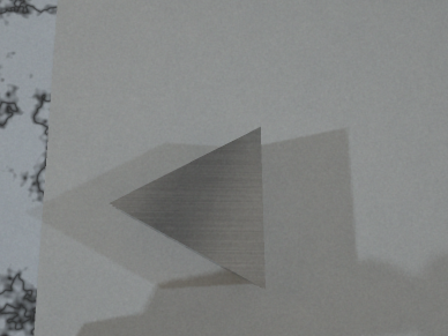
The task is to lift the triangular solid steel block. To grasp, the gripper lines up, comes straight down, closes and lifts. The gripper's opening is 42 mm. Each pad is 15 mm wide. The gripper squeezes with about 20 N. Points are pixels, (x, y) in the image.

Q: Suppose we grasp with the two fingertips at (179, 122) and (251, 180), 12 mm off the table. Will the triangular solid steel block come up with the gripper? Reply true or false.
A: false
